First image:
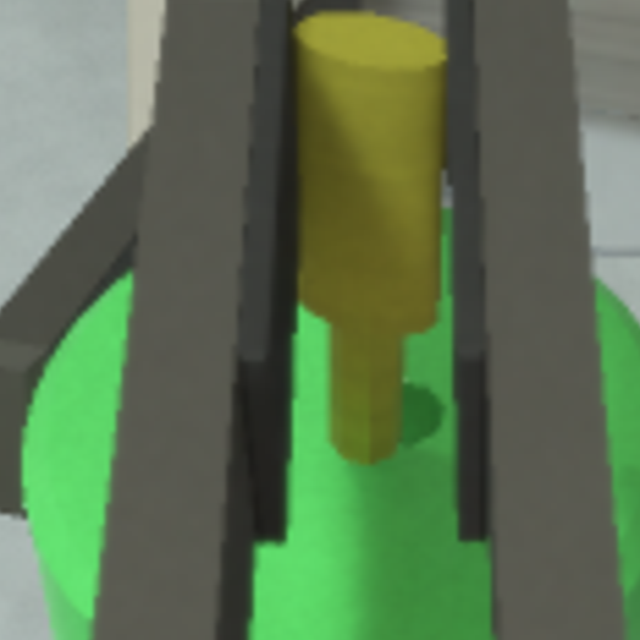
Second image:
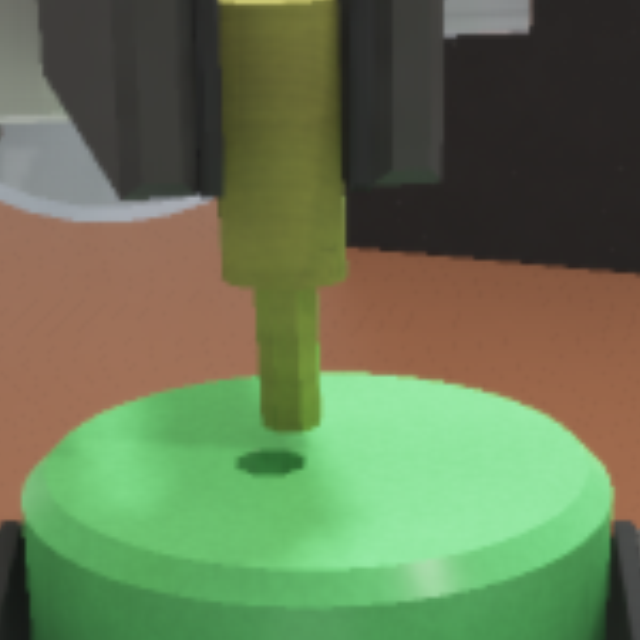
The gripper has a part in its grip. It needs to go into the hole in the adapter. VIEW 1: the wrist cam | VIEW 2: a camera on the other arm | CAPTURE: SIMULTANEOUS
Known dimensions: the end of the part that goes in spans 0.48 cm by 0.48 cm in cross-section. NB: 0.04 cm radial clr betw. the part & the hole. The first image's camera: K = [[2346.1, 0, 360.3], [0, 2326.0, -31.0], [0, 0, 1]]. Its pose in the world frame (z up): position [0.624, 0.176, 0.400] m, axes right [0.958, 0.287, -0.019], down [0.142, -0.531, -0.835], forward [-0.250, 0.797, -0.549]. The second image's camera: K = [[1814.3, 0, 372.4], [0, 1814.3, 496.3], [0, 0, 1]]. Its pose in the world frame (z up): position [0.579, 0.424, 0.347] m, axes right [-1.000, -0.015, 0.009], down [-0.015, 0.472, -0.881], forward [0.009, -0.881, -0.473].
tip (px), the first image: [365, 439]
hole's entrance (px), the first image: [404, 412]
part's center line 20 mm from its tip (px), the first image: [369, 222]
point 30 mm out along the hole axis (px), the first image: [391, 107]
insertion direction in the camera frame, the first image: [0.04, 0.77, 0.63]
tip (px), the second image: [292, 421]
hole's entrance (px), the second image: [270, 461]
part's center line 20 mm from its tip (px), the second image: [280, 188]
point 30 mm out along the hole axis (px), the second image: [261, 85]
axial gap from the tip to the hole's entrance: 1.8 mm
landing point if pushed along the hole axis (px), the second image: [292, 442]
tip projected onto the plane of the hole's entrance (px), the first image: [366, 456]

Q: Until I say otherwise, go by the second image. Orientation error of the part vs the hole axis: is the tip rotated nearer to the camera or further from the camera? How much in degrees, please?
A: 6° further

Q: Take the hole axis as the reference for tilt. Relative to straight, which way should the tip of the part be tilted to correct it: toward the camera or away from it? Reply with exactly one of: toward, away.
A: toward

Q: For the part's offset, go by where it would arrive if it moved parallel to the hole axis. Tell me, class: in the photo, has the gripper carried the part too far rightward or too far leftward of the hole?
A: It has carried it too far rightward.

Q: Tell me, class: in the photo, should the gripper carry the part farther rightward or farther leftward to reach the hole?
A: It should carry it farther leftward.

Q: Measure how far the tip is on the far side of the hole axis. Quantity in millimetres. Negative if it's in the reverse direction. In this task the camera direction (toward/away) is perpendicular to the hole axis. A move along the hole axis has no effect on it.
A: 4.5

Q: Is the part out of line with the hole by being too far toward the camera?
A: No

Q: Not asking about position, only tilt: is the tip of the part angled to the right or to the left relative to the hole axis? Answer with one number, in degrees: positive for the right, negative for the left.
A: 2

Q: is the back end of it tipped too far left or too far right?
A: left
